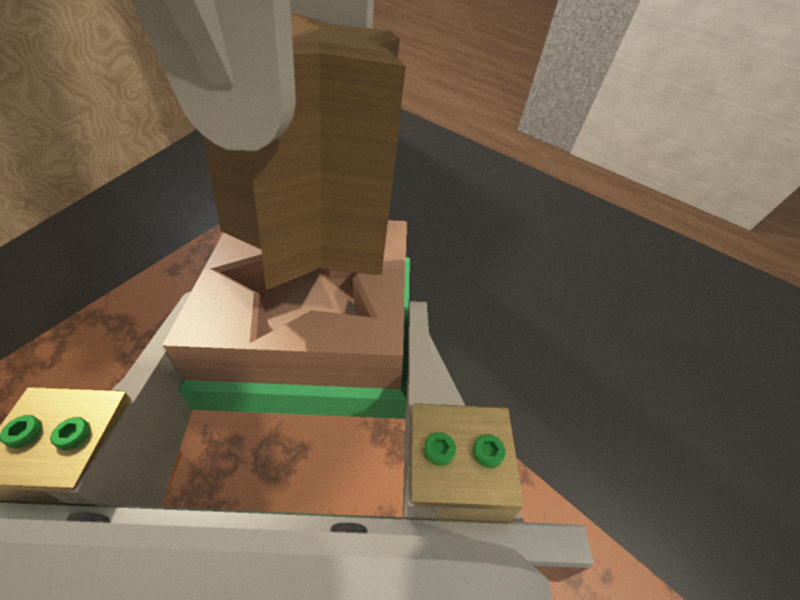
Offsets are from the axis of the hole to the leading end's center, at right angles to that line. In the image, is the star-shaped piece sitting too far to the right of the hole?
Yes
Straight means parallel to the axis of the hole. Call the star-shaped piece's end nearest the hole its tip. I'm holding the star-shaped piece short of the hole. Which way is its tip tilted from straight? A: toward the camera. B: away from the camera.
A
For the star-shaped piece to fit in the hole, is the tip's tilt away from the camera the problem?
No
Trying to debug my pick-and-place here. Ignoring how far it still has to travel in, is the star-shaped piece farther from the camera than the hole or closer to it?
Closer
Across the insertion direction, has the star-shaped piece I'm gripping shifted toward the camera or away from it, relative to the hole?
It has shifted toward the camera.
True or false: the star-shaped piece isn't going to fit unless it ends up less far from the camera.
False
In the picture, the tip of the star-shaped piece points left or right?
left
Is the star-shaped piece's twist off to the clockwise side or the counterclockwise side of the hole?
counterclockwise
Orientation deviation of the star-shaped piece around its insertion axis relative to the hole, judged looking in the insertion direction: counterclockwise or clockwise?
counterclockwise
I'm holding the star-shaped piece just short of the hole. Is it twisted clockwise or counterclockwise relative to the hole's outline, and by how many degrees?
Counterclockwise, 3 degrees.
